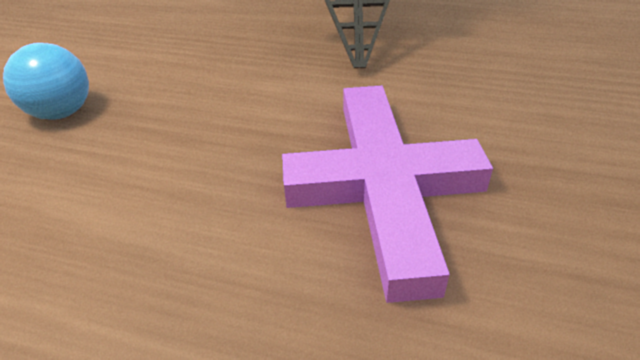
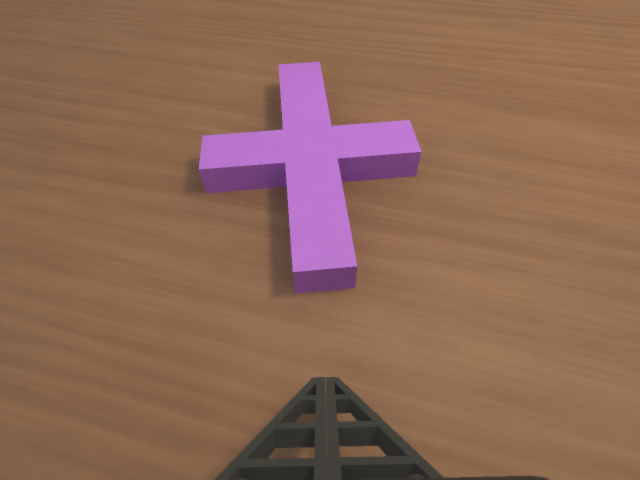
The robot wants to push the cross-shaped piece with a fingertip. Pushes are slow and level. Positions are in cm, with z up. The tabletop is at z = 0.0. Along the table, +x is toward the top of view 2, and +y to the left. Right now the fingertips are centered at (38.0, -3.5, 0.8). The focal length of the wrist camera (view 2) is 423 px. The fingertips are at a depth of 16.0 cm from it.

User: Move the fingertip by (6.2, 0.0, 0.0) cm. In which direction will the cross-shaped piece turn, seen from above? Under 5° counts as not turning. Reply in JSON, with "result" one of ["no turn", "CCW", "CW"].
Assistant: {"result": "no turn"}
